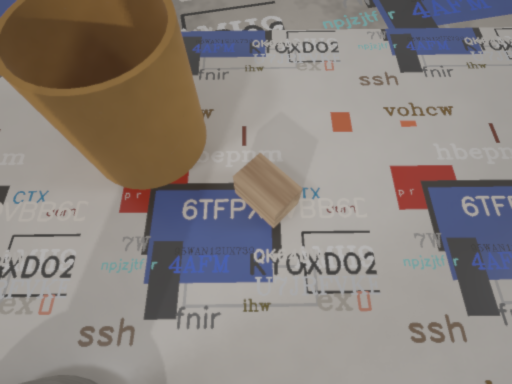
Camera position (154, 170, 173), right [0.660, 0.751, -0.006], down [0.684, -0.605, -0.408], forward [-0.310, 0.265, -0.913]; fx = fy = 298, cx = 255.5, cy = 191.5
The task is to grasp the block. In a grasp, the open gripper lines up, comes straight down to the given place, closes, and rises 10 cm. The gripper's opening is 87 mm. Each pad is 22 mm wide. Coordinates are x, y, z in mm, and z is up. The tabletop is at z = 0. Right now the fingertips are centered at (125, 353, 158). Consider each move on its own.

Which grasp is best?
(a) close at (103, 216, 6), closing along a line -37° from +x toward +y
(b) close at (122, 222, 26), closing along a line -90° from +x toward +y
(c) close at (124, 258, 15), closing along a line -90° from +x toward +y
(a)

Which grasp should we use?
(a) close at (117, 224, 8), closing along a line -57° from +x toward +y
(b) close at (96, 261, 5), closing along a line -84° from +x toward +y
(a)

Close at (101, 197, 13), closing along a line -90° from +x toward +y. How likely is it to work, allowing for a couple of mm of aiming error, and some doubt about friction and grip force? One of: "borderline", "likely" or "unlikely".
likely

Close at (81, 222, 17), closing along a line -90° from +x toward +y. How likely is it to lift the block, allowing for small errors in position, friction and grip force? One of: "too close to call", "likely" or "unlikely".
likely

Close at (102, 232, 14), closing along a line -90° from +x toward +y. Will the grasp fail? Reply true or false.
false

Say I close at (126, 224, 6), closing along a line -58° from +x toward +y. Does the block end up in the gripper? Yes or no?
No

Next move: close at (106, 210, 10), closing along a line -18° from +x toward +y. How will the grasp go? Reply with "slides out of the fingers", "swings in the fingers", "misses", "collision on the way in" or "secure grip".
collision on the way in
